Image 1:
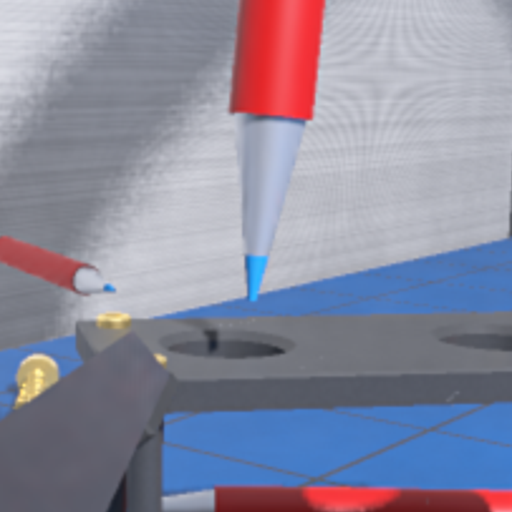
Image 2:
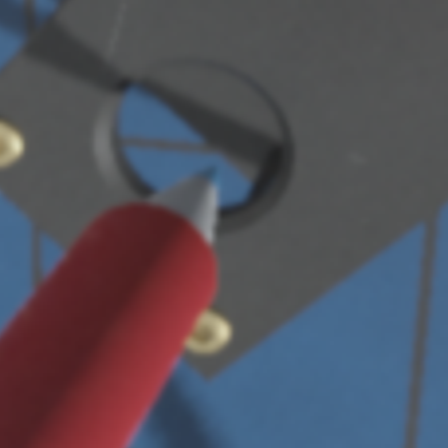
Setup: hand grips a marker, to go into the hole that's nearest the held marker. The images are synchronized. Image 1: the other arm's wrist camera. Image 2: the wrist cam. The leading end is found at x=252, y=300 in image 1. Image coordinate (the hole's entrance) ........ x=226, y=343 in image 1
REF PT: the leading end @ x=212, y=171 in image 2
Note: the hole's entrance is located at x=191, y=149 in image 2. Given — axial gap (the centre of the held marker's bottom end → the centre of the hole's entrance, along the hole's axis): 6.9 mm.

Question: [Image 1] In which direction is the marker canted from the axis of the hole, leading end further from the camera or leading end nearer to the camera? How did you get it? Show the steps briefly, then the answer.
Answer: If it were straight, the marker would be seen about 80° from end-on
It's seen about 85° from end-on
Its rear end leans 85 - 80 = 5° further from the camera, so its leading end points nearer to the camera
So: Nearer

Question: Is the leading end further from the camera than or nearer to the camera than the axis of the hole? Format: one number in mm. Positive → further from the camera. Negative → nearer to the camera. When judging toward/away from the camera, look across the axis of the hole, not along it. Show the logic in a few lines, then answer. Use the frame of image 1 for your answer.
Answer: Image 1: leading end at x=252, y=300, hole at x=226, y=343
Image 2: leading end at x=212, y=171, hole at x=191, y=149
Let g be the gap along the axis, d the offset away from image 1's camera, and s the offset to the right in image 1
s ≈ 3.7 mm
In image 1 it looks 6.5 mm out along the axis: 0.98 g + 0.21 d = 6.5
In image 2 it looks 2.9 mm across the axis (right is positive): -0.87 d + 0.49 s = 2.9
Solving: g = 6.9 mm, d = -1.2 mm
So: -1.2

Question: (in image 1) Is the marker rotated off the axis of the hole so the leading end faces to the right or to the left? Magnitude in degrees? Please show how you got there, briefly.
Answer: Leading end at x=252, y=300
30 mm back along its center line: x=272, y=98
If it were straight, that would be at x=257, y=97
The difference has a component of 15.1 px to the right
At about 6.9 px/mm, that's 15.1 / 6.9 = 2.2 mm
Its rear end leans asin(2.2 / 30) = 4° that way, so its leading end points to the left
So: Left, 4°
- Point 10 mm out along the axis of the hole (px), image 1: x=227, y=278
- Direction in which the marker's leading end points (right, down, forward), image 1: [-0.09, 0.99, 0.10]
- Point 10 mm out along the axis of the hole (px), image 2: x=167, y=189
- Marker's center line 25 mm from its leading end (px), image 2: x=151, y=259
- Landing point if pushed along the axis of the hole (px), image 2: x=227, y=144
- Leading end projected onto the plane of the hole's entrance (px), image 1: x=250, y=345
